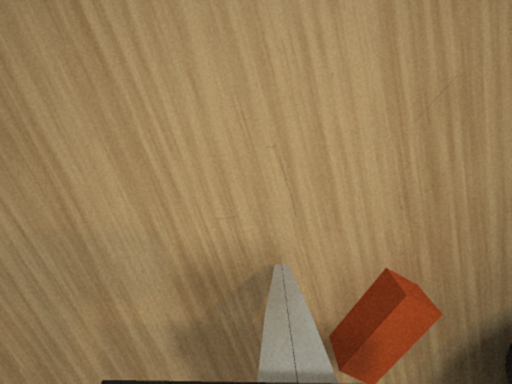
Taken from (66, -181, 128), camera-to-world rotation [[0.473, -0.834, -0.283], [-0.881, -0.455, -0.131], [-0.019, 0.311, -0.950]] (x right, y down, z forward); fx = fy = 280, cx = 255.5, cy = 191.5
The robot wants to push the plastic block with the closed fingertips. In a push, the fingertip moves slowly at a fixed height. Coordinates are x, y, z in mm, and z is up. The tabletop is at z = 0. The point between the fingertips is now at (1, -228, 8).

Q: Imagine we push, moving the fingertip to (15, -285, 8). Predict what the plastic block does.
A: It slides, and turns clockwise by about 25° (seen from above).

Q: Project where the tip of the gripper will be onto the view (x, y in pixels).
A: (392, 294)

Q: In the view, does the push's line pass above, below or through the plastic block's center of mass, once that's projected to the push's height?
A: Above it
